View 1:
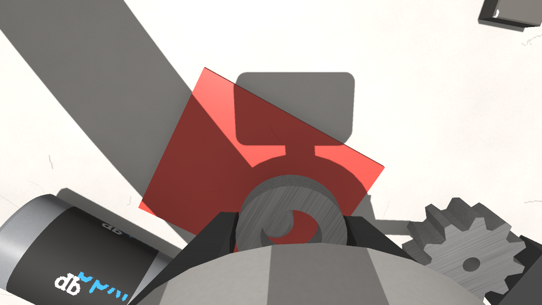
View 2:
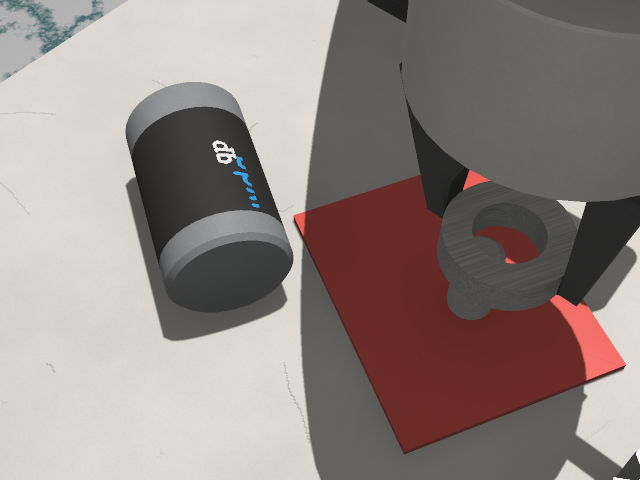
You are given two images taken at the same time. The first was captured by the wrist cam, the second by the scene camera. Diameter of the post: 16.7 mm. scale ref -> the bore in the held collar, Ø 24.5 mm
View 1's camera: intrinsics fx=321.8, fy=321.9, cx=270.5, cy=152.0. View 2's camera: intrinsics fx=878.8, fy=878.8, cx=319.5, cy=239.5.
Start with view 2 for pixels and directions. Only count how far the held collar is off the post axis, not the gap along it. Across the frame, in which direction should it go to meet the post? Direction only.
left
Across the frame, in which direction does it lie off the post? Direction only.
right
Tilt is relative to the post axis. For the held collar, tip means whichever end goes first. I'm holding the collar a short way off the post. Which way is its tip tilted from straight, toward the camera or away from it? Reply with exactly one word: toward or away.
toward
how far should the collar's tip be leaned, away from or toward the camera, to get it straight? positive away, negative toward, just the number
+2°
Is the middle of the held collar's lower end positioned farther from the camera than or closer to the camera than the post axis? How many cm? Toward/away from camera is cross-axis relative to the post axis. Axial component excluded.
0.03 cm closer
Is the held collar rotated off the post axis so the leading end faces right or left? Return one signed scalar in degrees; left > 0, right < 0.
0
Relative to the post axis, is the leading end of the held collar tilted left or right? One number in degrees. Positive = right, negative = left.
0
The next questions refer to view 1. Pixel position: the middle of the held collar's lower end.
[290, 222]
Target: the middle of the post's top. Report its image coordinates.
[275, 224]
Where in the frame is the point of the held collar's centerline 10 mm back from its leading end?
[290, 234]
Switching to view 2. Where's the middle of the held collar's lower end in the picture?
[502, 255]
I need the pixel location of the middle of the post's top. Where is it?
[482, 252]
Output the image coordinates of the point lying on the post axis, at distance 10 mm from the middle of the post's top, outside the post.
[486, 235]
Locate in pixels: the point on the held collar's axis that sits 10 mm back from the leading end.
[508, 237]
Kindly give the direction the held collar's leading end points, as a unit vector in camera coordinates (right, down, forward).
[-0.01, 0.59, 0.81]
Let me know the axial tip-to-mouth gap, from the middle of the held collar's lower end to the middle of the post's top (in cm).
0.21
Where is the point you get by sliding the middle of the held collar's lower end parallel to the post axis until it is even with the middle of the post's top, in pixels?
[501, 258]
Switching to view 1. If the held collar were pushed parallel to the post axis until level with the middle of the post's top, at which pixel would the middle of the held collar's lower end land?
[289, 219]
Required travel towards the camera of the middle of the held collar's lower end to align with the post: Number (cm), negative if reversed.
-0.18
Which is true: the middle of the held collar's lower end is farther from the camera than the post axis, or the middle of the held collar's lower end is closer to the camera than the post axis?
closer
